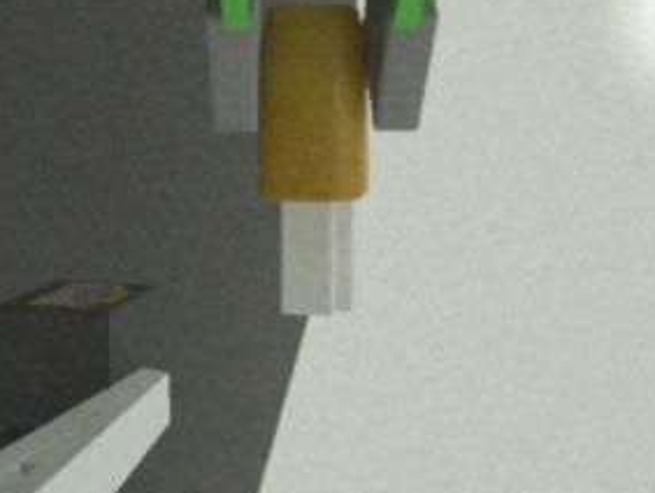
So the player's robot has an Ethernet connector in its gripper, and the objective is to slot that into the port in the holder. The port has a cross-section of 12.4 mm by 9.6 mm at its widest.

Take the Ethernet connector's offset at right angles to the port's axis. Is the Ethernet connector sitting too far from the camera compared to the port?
No
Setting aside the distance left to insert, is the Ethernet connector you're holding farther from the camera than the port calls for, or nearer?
Nearer
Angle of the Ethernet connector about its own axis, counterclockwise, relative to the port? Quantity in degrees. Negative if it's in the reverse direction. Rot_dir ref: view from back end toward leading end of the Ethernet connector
-0.6
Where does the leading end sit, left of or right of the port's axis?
right
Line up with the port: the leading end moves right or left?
left
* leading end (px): [314, 305]
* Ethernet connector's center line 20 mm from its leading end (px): [314, 159]
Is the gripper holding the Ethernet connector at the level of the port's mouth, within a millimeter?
yes
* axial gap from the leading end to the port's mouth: 0 mm
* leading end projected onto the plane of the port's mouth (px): [314, 306]
